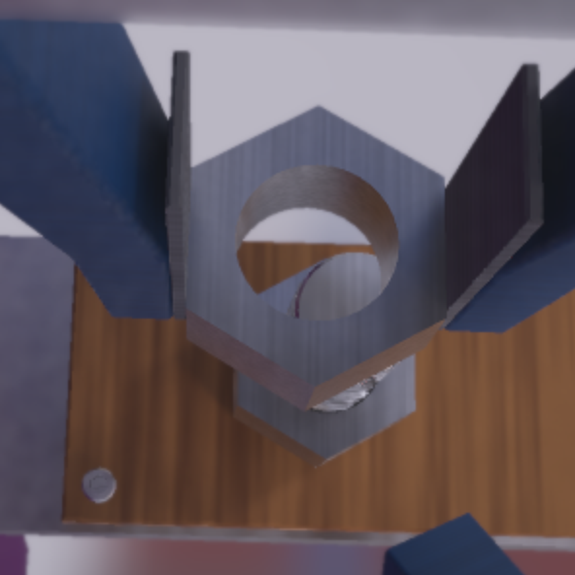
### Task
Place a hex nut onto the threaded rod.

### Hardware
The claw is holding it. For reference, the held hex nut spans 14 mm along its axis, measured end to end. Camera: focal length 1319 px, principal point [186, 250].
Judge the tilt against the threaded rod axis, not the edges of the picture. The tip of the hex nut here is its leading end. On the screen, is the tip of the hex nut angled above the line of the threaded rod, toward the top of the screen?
No
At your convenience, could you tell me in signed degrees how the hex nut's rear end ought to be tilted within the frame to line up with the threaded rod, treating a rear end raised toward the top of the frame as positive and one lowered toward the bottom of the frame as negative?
-3°
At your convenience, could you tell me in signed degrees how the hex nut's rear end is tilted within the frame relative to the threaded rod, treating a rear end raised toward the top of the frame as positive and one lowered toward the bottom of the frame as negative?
+3°
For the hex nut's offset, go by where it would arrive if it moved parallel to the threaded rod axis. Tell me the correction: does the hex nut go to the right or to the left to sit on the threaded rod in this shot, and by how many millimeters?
To the right, 8.0 millimeters
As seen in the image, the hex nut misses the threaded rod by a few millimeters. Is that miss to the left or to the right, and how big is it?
To the left, 8.0 mm
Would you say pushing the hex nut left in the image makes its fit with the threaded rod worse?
Yes
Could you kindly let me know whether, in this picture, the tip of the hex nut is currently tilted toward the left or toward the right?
The tip is tilted toward the right.
